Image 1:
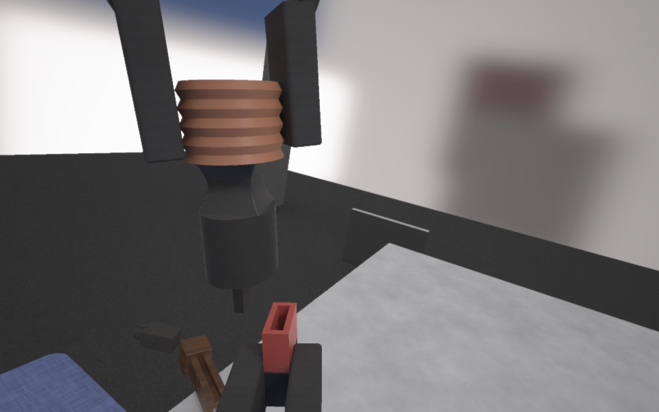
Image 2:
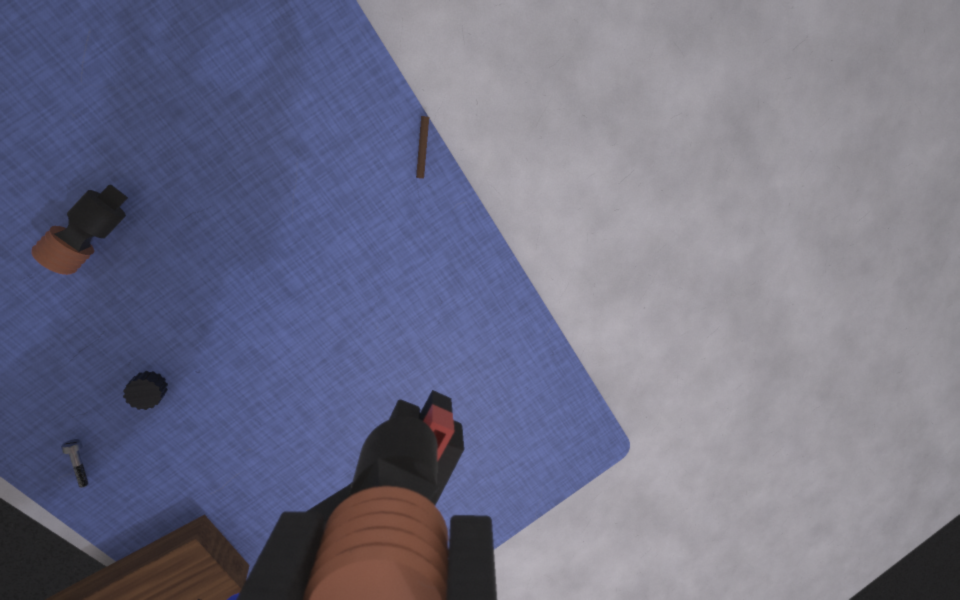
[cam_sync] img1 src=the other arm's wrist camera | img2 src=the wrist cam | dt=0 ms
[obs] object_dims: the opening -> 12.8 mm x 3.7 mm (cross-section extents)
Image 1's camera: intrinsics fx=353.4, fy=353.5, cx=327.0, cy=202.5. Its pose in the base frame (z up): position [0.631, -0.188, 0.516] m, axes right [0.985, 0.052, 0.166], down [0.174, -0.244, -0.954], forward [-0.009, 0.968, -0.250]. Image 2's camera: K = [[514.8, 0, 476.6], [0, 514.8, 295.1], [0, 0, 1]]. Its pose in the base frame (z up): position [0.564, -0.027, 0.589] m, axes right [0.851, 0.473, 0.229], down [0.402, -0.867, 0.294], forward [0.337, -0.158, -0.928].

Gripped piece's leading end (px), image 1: (245, 301)
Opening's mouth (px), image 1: (280, 317)
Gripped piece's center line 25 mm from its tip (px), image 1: (239, 222)
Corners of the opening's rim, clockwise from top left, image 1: (278, 305), (290, 305), (283, 330), (269, 329)
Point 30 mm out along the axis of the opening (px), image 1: (276, 218)
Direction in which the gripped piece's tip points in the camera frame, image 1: [0.00, 0.96, 0.28]
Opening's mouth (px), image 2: (431, 449)
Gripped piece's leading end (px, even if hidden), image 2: (401, 434)
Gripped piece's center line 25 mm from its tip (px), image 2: (394, 487)
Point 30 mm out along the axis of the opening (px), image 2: (430, 512)
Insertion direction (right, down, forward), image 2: [-0.09, -0.22, 0.97]
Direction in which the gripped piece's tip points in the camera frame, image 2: [-0.07, -0.25, 0.96]
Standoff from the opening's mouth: 3.3 mm
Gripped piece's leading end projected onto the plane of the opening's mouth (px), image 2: (402, 428)
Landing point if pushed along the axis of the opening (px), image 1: (246, 311)

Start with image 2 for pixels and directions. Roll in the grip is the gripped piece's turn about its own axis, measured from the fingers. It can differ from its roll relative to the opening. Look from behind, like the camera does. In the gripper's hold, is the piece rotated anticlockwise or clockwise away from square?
It's rotated clockwise by 29 degrees.

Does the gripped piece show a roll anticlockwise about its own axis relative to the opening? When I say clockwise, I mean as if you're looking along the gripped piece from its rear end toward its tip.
No

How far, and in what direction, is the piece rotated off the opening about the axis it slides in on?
3 degrees clockwise

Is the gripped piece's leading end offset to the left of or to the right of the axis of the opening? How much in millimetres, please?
8.9 mm left

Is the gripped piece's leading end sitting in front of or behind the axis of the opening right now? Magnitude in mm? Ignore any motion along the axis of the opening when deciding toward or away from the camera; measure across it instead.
6.3 mm in front

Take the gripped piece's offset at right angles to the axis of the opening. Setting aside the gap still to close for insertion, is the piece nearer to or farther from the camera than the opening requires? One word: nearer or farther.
nearer

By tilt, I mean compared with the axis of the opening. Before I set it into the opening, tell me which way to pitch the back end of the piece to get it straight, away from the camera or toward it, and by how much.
Toward the camera by 2°

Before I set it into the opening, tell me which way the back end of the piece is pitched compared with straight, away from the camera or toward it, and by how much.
Away from the camera by 2°

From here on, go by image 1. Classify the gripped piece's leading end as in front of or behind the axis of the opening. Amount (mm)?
4.8 mm behind

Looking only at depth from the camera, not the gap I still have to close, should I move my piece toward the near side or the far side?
Toward the near side.
